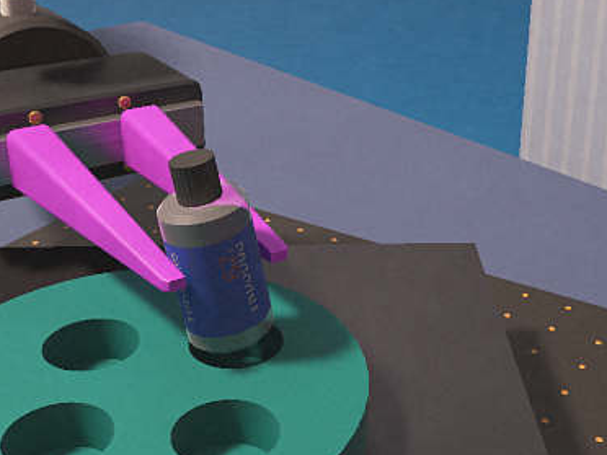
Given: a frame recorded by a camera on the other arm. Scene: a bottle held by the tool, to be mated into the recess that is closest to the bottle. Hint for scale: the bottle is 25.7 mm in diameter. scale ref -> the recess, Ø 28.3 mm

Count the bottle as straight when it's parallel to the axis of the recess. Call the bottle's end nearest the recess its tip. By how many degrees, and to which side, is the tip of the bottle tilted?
10° to the right
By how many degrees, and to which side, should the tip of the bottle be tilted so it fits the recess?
10° to the left
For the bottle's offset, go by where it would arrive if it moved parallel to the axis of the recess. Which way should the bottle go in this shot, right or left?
It should go right.
